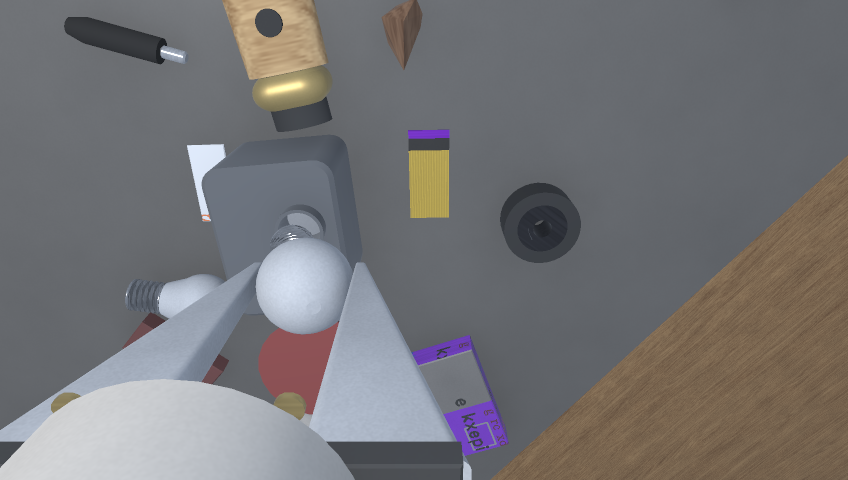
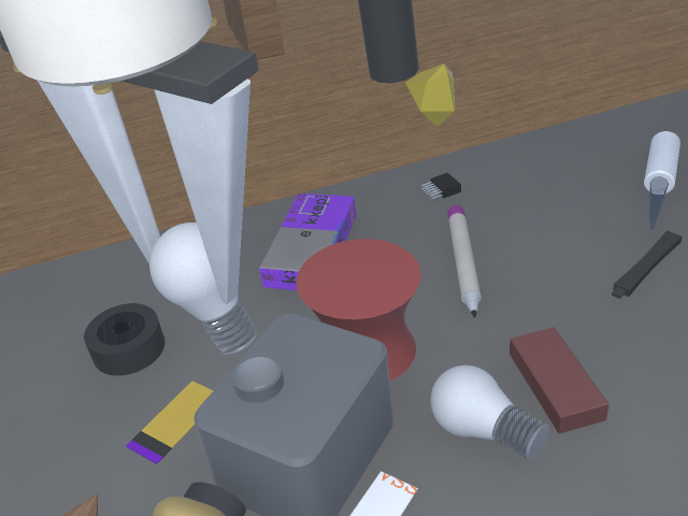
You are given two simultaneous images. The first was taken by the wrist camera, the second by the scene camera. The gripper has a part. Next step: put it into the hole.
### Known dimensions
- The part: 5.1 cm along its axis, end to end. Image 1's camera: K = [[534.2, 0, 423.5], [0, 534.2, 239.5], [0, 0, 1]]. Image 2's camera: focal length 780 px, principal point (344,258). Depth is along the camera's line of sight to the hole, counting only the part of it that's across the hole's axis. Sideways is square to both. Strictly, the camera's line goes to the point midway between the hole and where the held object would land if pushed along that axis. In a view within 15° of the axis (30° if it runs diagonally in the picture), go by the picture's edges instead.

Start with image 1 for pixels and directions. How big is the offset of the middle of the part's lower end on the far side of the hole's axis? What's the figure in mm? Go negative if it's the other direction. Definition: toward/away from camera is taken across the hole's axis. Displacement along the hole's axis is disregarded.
-4
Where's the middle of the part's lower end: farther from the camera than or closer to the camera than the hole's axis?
closer
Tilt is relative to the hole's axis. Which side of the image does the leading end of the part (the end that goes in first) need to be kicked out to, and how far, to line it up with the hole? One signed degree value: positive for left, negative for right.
-16°
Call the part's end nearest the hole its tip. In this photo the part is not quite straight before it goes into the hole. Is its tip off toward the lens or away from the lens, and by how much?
Away from the lens, 12°
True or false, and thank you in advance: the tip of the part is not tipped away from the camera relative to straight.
False
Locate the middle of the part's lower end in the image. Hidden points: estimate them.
(292,244)
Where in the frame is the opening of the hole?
(299,232)
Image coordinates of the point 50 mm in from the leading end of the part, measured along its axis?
(312,305)
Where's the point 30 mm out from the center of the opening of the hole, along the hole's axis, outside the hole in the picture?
(282,265)
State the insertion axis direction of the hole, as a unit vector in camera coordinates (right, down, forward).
[-0.01, -0.41, 0.91]
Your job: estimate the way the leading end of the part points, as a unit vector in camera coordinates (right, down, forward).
[-0.34, -0.36, 0.87]
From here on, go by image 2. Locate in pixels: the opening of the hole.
(256,372)
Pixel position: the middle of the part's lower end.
(238,341)
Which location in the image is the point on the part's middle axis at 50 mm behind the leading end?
(174,233)
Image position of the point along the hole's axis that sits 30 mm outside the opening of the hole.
(243,317)
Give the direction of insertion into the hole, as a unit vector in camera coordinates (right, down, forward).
[0.10, 0.78, 0.61]
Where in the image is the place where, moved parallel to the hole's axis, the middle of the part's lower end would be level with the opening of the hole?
(247,377)
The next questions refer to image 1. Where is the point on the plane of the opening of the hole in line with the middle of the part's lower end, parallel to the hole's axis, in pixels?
(302,224)
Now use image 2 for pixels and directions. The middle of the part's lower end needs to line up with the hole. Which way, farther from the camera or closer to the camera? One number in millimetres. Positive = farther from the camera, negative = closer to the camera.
+1
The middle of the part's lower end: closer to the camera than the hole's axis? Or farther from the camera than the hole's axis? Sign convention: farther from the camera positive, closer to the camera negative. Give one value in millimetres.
-1
